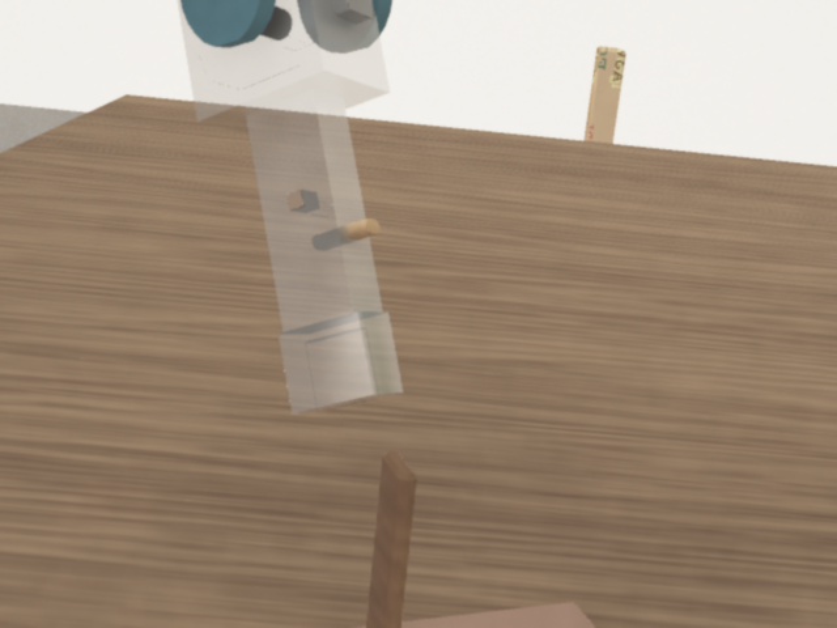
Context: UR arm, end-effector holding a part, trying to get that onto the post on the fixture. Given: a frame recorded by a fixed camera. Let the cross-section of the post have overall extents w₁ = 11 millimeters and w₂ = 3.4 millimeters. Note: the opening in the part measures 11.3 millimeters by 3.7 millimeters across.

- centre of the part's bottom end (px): (347, 404)
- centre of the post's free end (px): (400, 462)
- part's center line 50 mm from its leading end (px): (294, 103)
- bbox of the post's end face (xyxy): [388, 451, 411, 474]
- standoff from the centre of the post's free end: 13.4 mm
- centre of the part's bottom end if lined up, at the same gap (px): (407, 388)
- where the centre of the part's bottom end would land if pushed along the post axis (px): (341, 482)
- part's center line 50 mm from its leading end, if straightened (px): (375, 85)

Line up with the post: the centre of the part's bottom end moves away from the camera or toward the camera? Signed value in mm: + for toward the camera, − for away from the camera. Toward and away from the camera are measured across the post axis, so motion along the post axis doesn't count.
-9.7

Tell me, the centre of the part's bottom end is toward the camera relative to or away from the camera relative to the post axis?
toward

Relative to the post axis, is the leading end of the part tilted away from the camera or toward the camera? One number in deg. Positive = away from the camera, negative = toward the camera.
-25.2

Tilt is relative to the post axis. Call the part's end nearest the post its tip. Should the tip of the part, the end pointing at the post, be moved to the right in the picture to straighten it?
No

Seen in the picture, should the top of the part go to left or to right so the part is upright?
right

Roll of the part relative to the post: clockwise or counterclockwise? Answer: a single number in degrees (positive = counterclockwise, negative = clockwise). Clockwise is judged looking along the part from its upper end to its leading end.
39.7

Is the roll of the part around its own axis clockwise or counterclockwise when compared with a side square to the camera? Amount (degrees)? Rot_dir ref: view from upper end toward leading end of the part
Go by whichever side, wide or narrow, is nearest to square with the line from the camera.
clockwise, 34.2°
